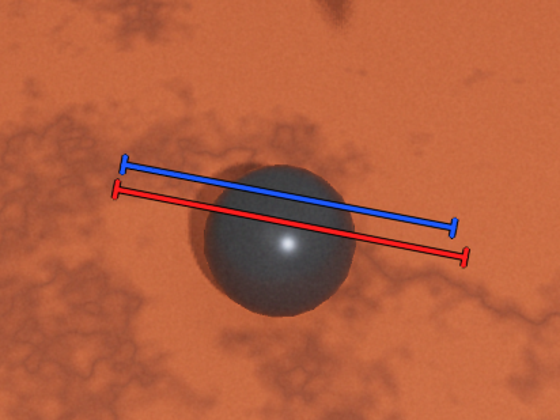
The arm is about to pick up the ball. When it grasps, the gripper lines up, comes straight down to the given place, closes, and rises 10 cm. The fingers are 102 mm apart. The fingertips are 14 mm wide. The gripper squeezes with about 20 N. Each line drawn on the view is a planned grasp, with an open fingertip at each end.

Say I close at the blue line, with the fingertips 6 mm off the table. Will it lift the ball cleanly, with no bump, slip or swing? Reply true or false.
false
